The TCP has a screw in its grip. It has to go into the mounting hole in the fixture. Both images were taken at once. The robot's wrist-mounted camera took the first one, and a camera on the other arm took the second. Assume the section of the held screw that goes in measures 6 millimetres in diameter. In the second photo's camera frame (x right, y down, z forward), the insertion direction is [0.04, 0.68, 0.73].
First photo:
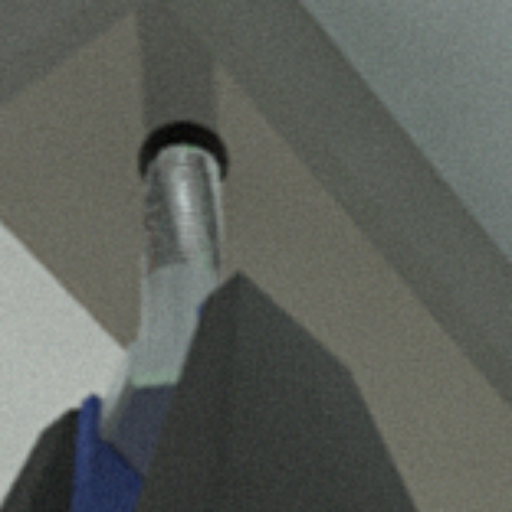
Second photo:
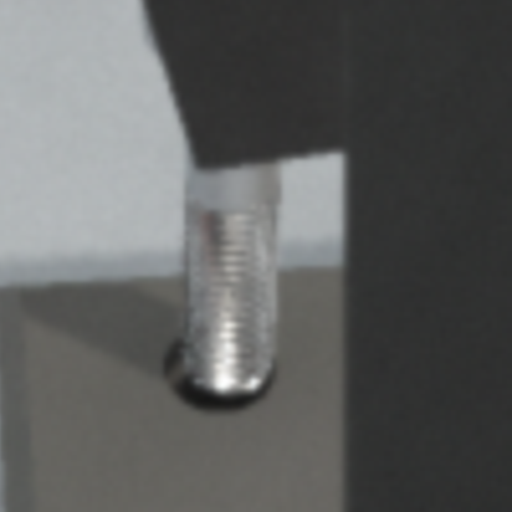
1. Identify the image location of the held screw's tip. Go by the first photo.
(183, 176)
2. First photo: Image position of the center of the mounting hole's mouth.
(183, 161)
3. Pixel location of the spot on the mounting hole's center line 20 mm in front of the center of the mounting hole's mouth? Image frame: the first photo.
(182, 291)
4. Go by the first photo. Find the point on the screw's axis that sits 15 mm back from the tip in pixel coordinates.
(182, 273)
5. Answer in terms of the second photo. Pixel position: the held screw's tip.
(228, 357)
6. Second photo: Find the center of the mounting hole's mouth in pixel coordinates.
(219, 367)
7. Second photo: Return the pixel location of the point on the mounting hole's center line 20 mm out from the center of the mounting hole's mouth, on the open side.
(223, 167)
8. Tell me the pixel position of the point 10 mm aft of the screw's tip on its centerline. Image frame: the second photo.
(230, 261)
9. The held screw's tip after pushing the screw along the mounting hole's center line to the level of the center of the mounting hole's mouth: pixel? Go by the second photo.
(227, 370)
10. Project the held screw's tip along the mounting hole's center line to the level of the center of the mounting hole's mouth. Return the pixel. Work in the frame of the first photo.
(183, 168)
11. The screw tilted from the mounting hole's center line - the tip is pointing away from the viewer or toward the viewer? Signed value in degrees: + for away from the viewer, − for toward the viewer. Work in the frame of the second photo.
0
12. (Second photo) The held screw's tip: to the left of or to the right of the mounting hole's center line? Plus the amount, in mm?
0.5 mm right
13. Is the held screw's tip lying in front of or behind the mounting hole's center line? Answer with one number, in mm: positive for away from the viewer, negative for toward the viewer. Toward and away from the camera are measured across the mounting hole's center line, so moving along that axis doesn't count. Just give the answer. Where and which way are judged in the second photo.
-0.3
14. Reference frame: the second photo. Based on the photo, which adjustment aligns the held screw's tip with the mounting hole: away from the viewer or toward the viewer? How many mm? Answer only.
0.3 mm away
